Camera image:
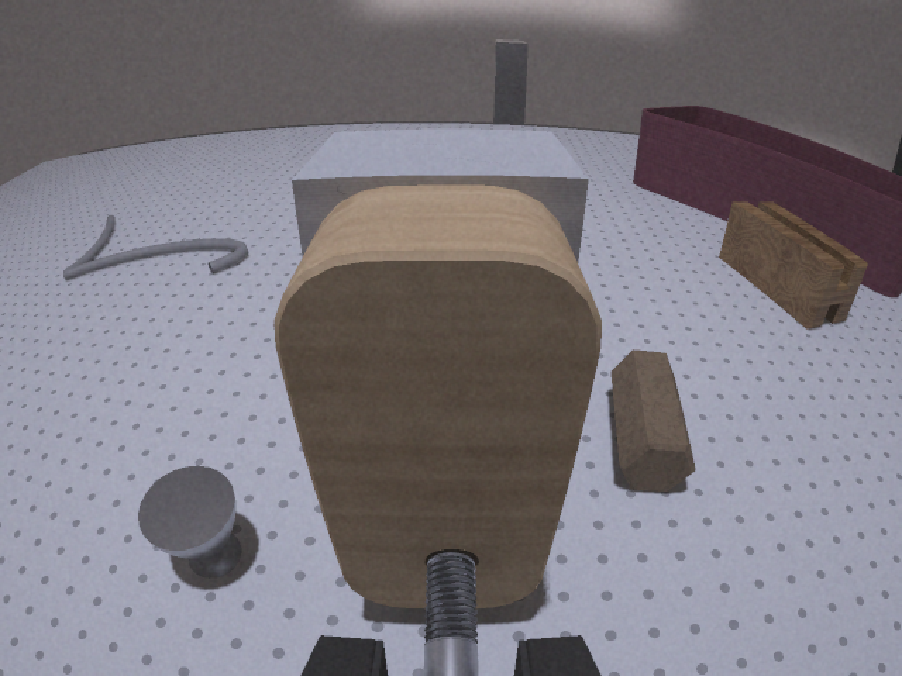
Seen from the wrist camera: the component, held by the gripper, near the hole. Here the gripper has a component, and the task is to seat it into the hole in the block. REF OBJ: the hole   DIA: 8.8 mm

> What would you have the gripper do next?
It's lined up and straight, so guide it straight in.
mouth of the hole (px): (451, 562)
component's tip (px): (451, 563)
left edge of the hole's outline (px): (424, 562)
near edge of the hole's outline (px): (451, 548)
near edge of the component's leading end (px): (451, 551)
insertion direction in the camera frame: [0.00, -0.58, 0.81]
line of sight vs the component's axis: 61°
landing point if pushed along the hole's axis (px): (451, 562)
